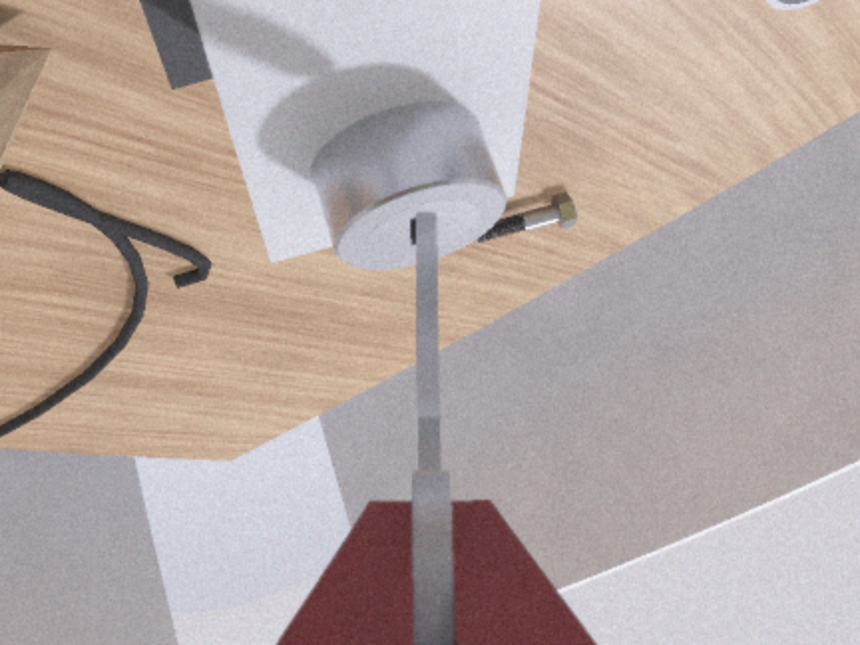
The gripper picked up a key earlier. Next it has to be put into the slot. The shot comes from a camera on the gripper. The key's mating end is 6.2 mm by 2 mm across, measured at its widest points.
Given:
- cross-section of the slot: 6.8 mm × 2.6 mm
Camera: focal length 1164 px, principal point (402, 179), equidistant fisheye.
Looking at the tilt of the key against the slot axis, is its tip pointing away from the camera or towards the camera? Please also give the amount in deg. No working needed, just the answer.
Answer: away, 7 degrees
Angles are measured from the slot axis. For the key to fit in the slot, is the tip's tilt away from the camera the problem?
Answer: Yes
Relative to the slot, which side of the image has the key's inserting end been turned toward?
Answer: Right
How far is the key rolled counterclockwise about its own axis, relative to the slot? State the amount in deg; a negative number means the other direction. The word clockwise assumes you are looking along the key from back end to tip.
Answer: -2
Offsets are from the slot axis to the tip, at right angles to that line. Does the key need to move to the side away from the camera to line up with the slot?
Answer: Yes
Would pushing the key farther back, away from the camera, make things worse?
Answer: No
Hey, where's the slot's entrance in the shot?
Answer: (422, 229)
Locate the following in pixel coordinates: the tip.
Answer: (426, 217)
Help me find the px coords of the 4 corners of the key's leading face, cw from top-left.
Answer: (416, 212), (436, 212), (435, 221), (415, 221)
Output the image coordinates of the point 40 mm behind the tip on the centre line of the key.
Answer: (430, 626)
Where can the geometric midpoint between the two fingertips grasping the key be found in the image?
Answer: (429, 531)
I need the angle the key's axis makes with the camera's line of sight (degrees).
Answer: 60 degrees
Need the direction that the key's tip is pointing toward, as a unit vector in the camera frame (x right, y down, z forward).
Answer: [0.00, -0.85, 0.53]
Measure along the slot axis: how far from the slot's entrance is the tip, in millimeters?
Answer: 2 mm
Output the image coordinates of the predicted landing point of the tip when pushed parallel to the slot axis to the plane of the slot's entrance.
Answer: (419, 197)
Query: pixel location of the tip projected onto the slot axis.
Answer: (428, 247)
